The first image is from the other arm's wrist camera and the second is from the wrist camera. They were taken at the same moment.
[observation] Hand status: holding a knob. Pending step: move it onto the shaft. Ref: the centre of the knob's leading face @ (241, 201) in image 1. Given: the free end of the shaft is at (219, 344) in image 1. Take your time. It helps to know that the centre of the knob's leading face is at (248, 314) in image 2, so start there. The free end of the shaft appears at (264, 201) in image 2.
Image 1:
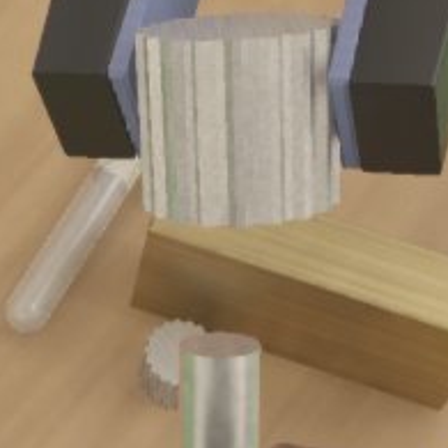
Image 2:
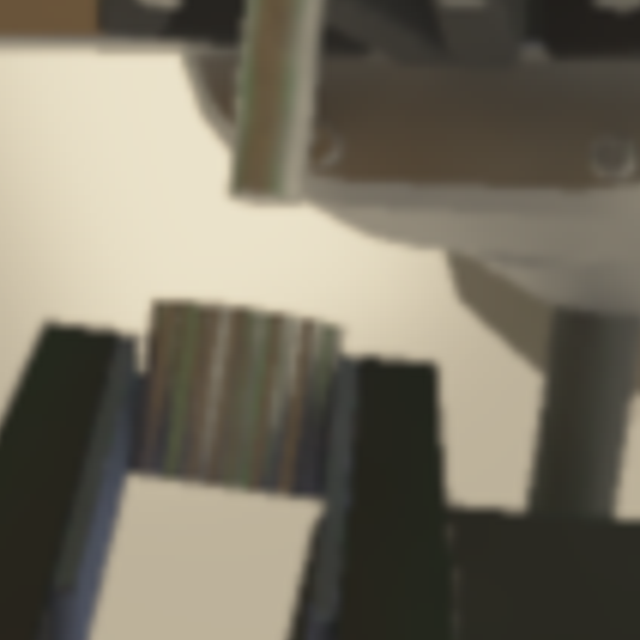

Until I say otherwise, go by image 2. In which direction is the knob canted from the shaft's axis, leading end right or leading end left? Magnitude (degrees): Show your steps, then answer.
Leading end at (248, 314)
10 mm back along its center line: (230, 440)
If it were straight, that would be at (234, 441)
The difference has a component of 4.2 px left
At about 12.71 px/mm, that's 4.2 / 12.71 = 0.3 mm
Its back end leans asin(0.3 / 10) = 2° that way, so its leading end points right
Answer: right, 2°

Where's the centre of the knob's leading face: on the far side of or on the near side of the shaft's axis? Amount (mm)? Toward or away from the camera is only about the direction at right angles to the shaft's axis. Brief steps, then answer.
Image 2: leading end at (248, 314), shaft at (264, 201)
Image 1: leading end at (241, 201), shaft at (219, 344)
Let g be the gap along the axis, d the offset away from image 2's camera, and s the offset to the right in image 2
s ≈ -0.3 mm
In image 2 it looks 9.0 mm out along the axis: 0.99 g + 0.16 d = 9.0
In image 1 it looks 11.4 mm out along the axis: 0.95 g - 0.3 d - 0.1 s = 11.4
Solving: g = 10.1 mm, d = -6.0 mm
Answer: near side, 6.0 mm

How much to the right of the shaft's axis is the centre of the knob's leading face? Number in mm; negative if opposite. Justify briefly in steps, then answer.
Leading end at (248, 314), shaft at (264, 201)
Gap along the axis ≈ 10.1 mm
Pushed straight on, it lands at (262, 188)
Its miss has a component of 3.6 px left
Scale that way ≈ 12.26 px/mm
Offset = 3.6 / 12.26 = 0.3 mm
Answer: -0.3

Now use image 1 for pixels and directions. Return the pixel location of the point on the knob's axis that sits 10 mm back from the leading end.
(238, 75)

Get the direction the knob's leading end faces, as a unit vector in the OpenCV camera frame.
[0.06, 0.92, 0.38]

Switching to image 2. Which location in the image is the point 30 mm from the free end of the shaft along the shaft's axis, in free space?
(224, 567)

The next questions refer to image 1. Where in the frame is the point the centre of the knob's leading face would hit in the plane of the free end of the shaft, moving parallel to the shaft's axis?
(239, 322)
